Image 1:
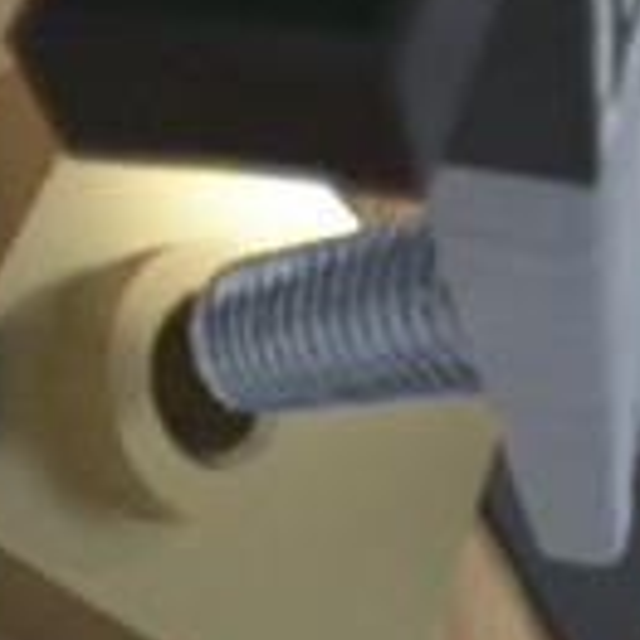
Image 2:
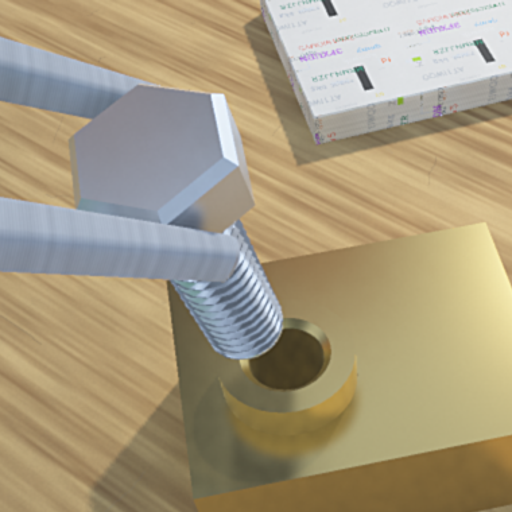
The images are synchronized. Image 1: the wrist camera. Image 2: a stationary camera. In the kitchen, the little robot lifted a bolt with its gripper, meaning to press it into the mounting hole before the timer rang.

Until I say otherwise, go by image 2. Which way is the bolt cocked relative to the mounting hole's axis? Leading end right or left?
right
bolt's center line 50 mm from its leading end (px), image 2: (180, 205)
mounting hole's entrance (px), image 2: (285, 353)
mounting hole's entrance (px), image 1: (219, 378)
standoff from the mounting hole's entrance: 15 mm
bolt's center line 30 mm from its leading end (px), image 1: (416, 308)
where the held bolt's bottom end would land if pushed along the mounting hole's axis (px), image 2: (254, 362)
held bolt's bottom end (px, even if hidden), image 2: (246, 326)
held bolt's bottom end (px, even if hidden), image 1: (257, 334)
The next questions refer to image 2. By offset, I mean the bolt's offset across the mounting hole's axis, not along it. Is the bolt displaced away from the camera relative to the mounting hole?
No
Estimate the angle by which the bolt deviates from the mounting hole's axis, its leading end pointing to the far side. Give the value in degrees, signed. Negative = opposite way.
+7
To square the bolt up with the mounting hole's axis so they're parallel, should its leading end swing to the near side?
yes
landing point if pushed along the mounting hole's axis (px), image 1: (174, 348)
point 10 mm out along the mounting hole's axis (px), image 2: (281, 330)
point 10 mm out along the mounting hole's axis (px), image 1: (273, 371)
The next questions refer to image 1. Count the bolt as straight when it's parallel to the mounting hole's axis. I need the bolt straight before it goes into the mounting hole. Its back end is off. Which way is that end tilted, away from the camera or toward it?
Toward the camera.
